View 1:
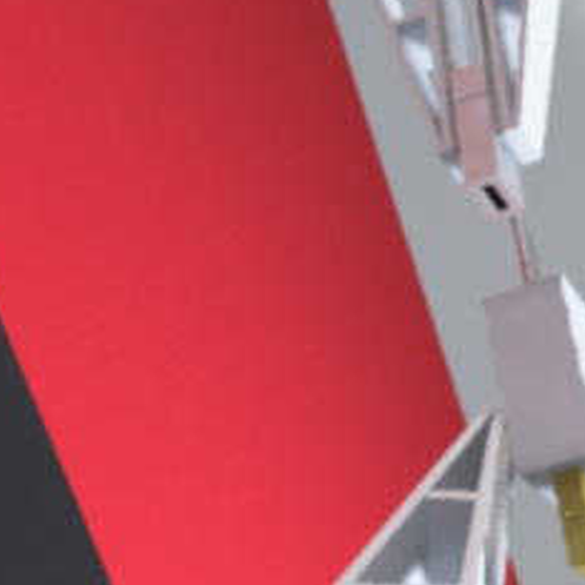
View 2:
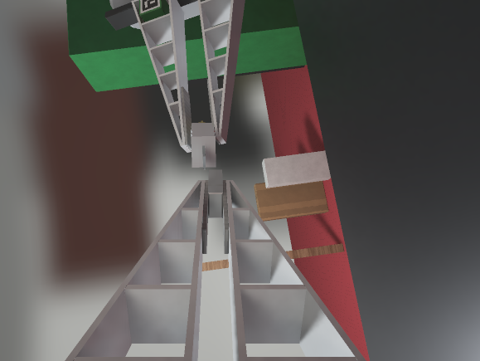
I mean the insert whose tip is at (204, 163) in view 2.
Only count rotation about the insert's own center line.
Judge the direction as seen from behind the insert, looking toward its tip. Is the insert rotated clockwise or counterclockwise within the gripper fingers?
Counterclockwise

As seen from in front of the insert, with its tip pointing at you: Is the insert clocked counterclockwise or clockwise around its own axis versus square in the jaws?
Clockwise

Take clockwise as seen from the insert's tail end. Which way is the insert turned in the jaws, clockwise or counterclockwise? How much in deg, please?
18° counterclockwise

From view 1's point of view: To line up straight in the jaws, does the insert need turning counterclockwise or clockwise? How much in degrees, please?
18° clockwise

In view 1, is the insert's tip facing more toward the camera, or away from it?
Away
